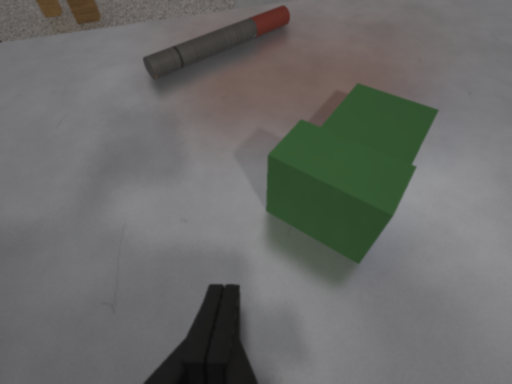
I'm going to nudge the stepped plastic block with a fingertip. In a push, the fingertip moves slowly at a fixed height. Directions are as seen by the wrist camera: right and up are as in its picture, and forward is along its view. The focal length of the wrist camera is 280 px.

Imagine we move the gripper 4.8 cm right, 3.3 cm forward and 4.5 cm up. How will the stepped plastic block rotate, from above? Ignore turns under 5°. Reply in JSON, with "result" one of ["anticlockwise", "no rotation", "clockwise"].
{"result": "no rotation"}
